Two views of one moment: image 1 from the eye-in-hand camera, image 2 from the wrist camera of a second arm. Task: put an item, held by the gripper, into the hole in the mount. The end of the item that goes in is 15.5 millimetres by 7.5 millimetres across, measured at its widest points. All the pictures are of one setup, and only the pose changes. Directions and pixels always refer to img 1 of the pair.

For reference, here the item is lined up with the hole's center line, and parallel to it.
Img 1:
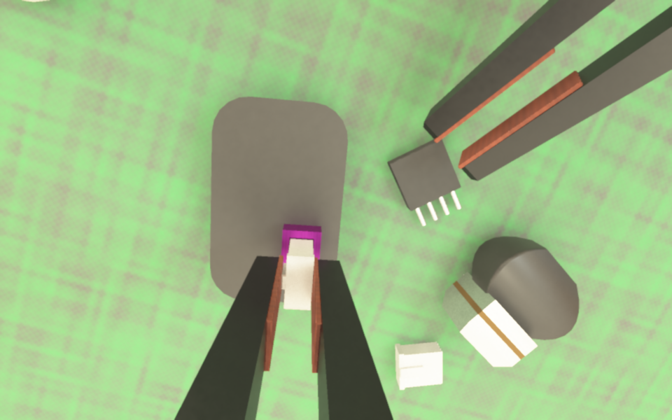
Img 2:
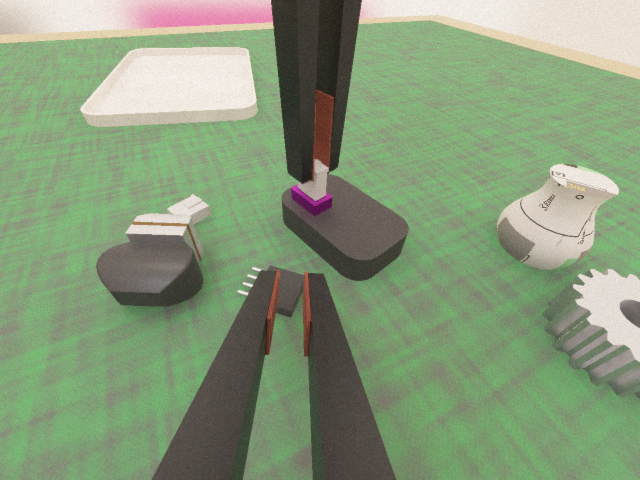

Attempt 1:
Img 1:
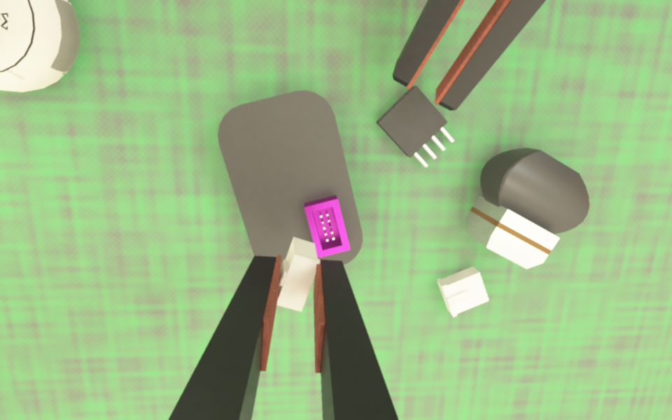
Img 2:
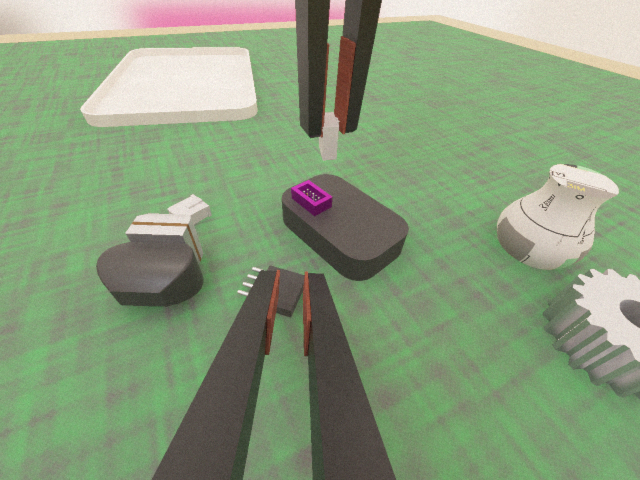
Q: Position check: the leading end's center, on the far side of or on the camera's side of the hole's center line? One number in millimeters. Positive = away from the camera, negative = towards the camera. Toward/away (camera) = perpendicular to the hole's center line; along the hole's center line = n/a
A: 4
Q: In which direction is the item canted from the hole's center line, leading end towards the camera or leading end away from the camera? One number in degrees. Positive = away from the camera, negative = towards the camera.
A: -1
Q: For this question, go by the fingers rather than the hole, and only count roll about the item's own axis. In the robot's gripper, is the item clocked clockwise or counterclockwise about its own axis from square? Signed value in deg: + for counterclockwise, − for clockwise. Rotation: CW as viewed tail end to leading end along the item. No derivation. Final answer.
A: -15
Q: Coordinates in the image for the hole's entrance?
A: (327, 228)

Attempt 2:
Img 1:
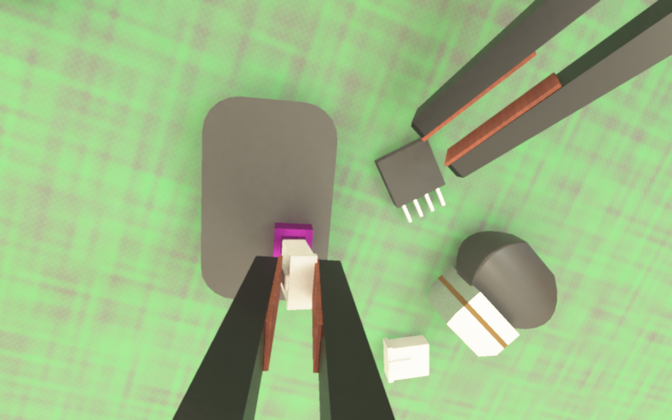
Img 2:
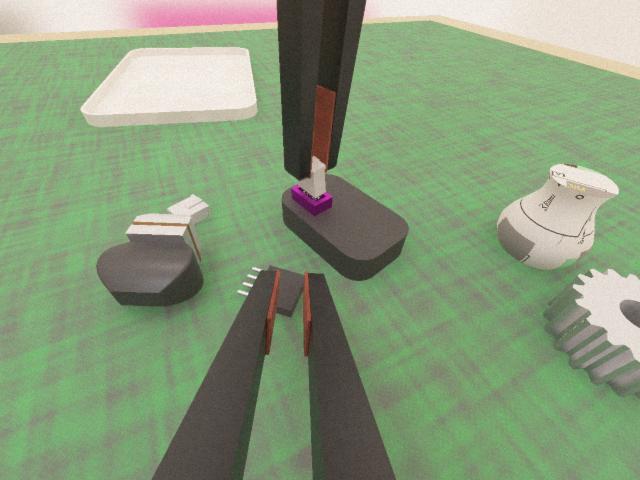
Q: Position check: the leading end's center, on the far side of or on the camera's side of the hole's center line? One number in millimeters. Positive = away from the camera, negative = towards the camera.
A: 0
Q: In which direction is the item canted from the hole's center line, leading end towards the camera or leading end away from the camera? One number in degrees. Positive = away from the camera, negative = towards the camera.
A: 0
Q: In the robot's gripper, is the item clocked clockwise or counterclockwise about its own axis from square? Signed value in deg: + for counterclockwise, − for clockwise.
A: 0
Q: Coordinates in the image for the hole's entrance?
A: (292, 258)

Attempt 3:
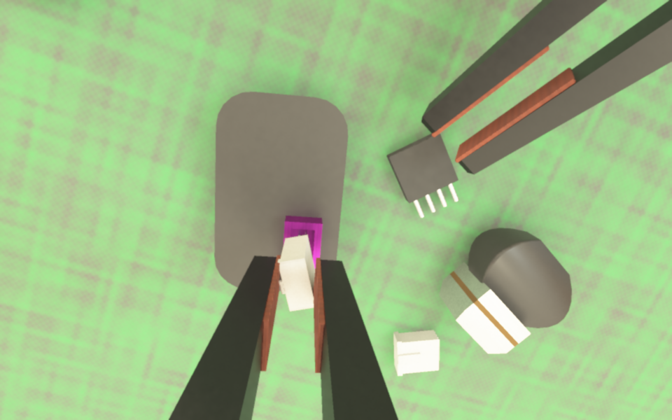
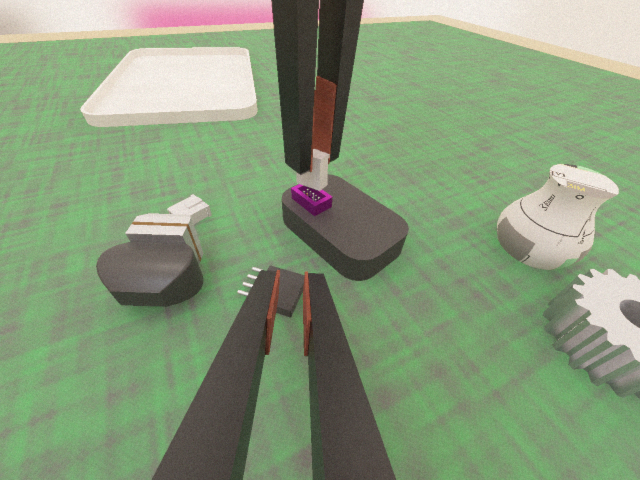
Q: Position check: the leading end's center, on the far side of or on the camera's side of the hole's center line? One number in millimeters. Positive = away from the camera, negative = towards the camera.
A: 0
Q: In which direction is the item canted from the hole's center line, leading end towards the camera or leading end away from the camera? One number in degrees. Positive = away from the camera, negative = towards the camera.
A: -6
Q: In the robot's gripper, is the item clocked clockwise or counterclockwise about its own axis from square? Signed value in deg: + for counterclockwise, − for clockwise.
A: 15
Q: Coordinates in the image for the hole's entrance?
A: (301, 251)

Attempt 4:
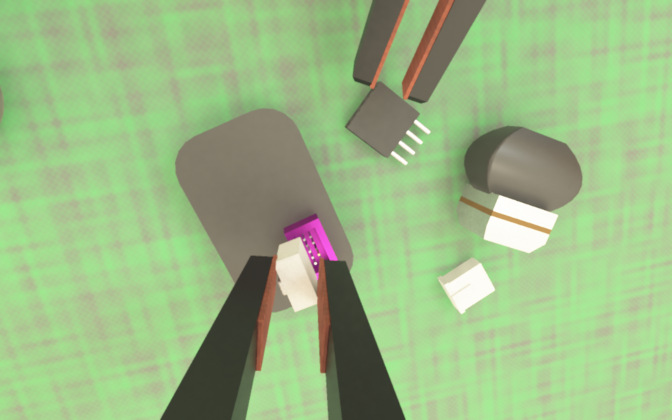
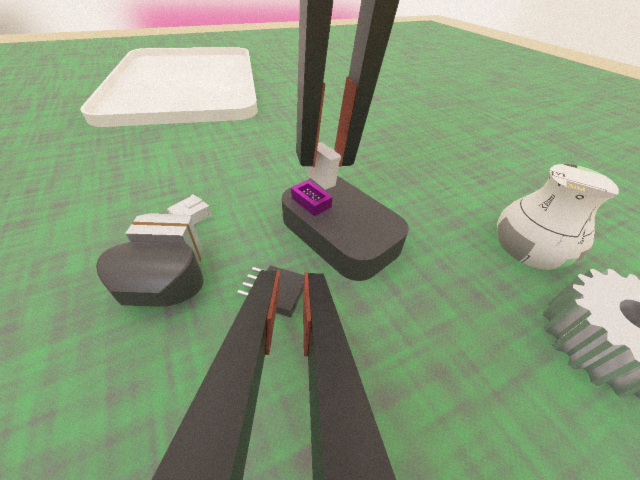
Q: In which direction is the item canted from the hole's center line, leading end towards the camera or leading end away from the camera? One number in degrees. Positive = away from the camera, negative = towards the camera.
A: 1
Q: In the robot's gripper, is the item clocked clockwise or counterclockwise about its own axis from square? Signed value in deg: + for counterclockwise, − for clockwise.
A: 26
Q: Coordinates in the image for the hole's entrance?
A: (313, 251)
